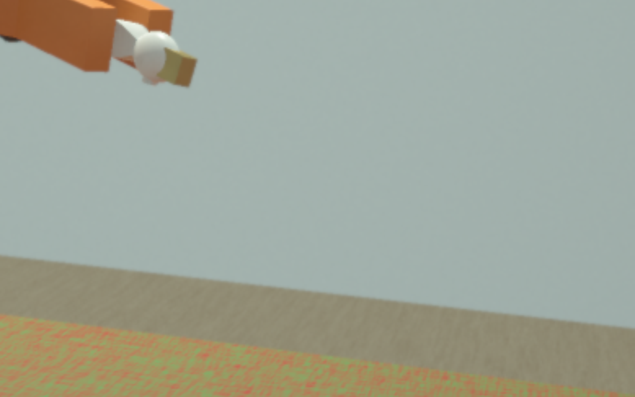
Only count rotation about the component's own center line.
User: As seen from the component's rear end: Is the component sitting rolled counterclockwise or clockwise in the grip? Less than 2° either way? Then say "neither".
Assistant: Counterclockwise
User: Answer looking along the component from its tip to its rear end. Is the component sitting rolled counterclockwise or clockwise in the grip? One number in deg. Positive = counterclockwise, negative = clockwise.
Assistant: -9
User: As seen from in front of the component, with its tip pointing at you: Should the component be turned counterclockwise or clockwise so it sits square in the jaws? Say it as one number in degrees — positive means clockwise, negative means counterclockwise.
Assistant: -9
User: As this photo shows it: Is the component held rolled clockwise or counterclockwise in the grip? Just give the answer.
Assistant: Clockwise
